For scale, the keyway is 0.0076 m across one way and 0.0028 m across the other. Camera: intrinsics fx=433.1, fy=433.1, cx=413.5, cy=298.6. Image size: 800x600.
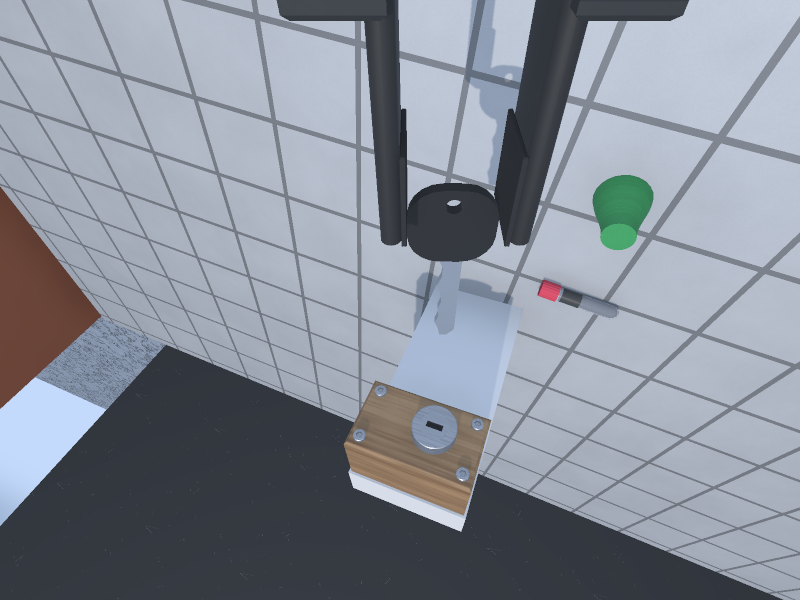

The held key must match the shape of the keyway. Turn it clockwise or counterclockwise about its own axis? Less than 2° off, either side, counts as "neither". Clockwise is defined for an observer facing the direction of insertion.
clockwise
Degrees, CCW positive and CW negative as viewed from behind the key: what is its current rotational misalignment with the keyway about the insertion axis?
21°
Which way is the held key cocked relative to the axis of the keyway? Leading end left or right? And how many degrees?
0°
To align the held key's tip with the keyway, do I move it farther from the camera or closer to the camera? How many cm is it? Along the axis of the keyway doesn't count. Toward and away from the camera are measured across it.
0.06 cm farther
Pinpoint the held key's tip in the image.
[442, 332]
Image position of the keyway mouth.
[434, 426]
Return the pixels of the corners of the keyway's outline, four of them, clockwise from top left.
[427, 420], [443, 426], [441, 431], [425, 425]
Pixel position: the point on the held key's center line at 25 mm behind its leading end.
[447, 278]
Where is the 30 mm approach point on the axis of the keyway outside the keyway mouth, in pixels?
[437, 393]
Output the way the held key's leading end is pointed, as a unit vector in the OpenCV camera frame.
[0.00, 0.65, 0.76]
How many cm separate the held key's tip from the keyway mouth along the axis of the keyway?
7.09 cm
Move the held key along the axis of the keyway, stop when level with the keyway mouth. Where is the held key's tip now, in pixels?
[434, 427]
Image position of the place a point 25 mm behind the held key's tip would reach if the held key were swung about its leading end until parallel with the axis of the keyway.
[447, 278]
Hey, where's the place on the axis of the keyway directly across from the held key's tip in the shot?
[443, 330]
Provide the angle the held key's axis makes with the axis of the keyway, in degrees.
0
